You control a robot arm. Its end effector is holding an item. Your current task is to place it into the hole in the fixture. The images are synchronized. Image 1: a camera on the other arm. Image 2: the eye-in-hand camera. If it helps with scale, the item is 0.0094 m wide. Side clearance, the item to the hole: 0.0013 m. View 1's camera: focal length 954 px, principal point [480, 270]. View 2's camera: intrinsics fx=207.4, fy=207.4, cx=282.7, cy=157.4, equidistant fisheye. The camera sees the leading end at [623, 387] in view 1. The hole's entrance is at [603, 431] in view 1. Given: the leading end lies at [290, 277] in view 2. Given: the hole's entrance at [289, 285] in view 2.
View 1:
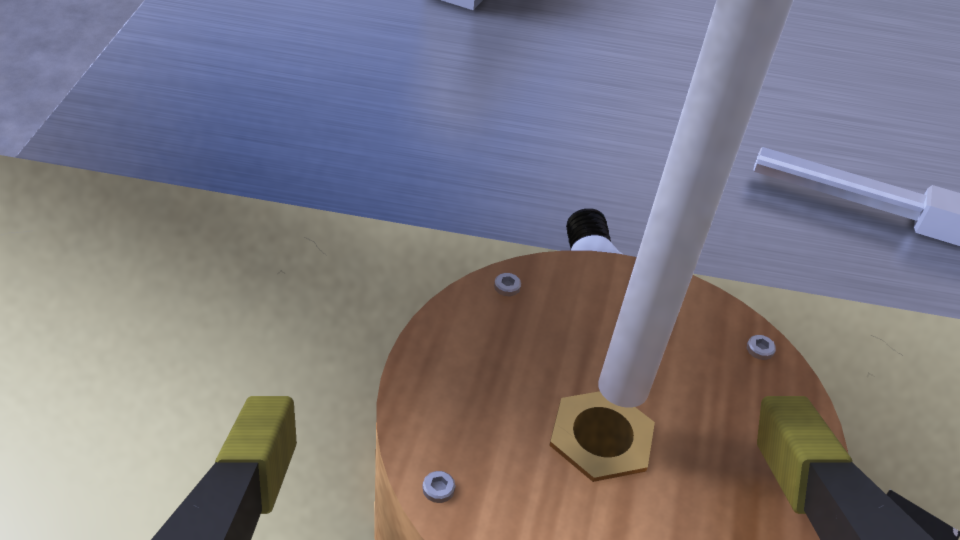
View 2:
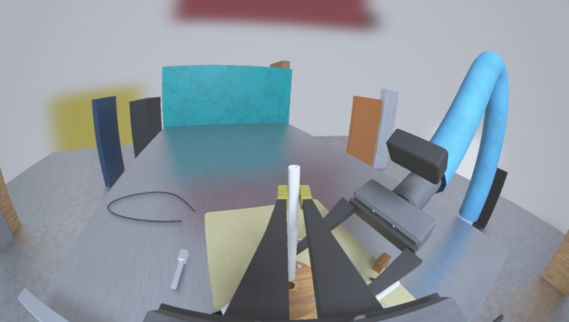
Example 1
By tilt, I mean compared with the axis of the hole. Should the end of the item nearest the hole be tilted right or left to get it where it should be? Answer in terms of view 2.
left
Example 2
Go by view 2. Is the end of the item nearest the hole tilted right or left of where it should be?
right
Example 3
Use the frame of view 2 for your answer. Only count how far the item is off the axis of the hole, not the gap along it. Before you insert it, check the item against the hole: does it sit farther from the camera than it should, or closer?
Farther
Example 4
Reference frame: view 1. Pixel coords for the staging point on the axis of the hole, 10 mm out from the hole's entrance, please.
[612, 400]
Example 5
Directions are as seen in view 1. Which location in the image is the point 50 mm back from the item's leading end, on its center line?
[697, 167]
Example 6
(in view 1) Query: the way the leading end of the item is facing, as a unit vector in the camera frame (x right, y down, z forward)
[-0.12, 0.74, 0.66]
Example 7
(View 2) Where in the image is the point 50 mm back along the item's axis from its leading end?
[292, 247]
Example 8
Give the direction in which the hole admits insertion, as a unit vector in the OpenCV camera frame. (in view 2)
[-0.06, 0.94, 0.33]
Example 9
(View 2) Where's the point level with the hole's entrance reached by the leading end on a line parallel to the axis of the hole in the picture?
[289, 284]
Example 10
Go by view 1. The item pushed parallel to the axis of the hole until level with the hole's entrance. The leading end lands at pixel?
[608, 434]
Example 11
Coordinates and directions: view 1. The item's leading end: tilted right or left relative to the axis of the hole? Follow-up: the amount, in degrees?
Left, 1 degree
